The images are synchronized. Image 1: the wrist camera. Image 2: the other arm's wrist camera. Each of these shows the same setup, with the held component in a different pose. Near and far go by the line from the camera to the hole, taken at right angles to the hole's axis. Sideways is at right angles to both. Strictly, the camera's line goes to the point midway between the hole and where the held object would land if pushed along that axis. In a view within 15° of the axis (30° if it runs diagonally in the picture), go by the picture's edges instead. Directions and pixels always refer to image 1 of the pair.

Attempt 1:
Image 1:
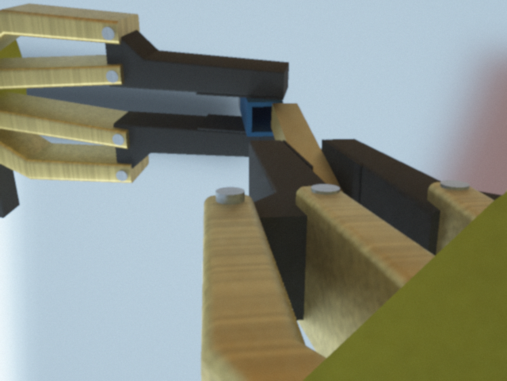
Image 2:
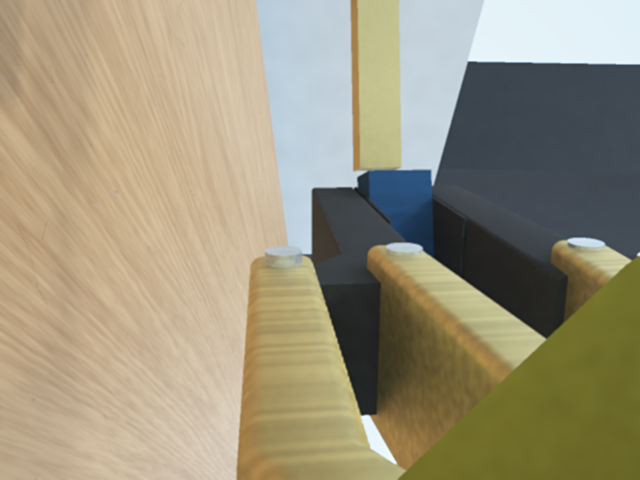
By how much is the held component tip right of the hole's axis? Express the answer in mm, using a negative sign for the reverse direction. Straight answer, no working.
+6.7

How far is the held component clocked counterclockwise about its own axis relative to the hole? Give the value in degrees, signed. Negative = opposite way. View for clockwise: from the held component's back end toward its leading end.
-1

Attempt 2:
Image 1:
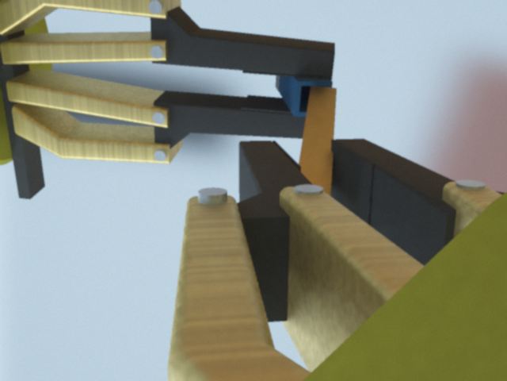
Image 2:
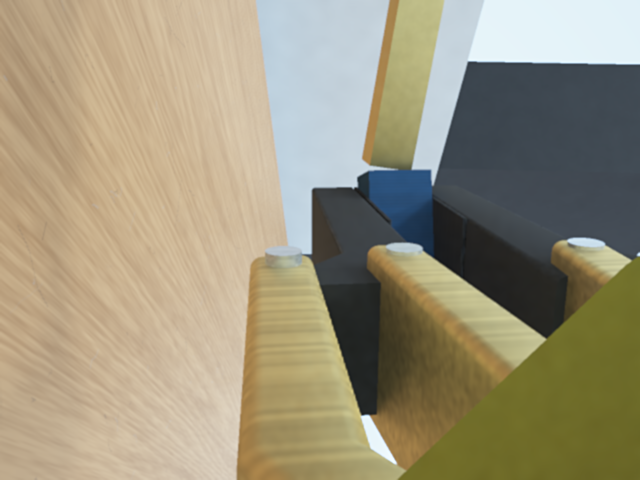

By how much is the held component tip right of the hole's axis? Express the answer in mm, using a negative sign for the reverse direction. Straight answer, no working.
+2.7

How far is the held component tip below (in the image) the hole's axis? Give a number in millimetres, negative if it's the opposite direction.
-0.7

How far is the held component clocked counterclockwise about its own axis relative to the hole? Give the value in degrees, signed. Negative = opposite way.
+1

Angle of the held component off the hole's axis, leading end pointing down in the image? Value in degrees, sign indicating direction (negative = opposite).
-8

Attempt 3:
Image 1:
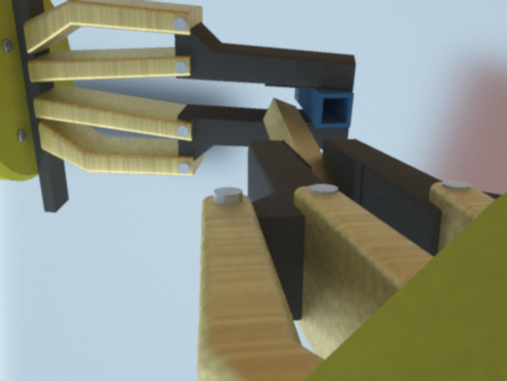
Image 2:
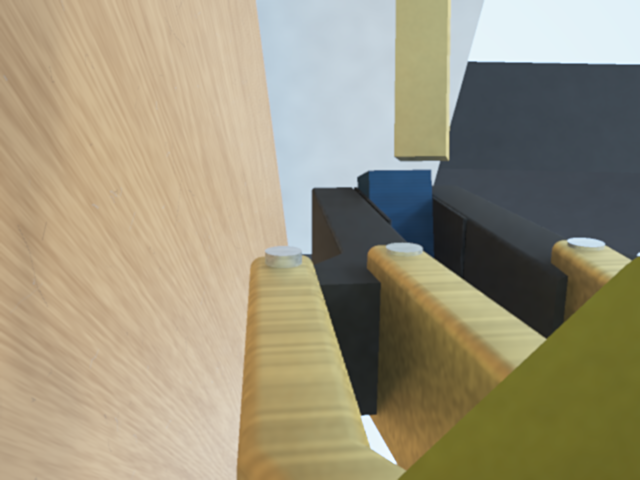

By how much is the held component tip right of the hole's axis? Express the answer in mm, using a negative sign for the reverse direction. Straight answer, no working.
-20.2

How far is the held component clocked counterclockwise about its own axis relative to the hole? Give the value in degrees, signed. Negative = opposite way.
-21

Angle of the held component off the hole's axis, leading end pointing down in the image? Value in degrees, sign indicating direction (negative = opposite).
-2

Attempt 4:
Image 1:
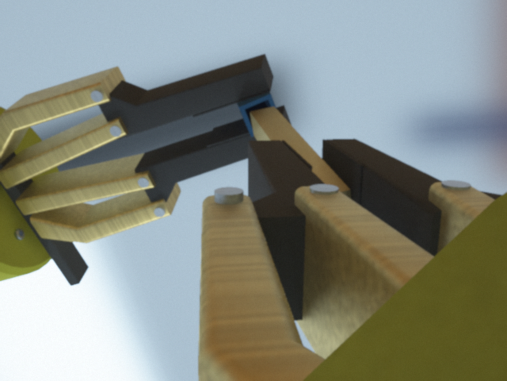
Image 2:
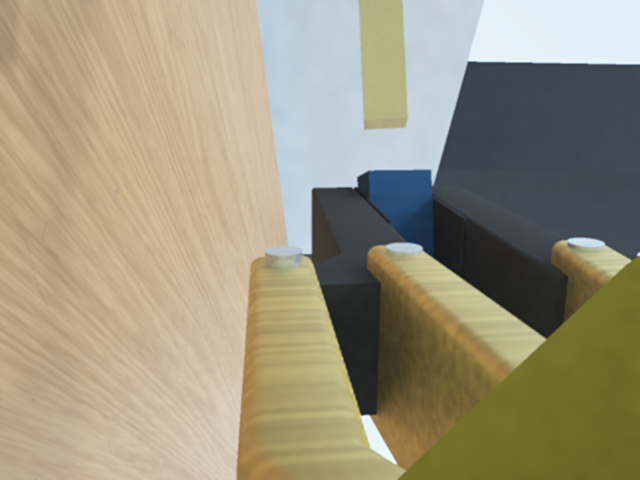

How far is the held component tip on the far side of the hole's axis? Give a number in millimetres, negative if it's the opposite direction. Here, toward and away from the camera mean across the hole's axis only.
-1.3

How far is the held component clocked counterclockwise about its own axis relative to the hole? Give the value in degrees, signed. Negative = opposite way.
-12
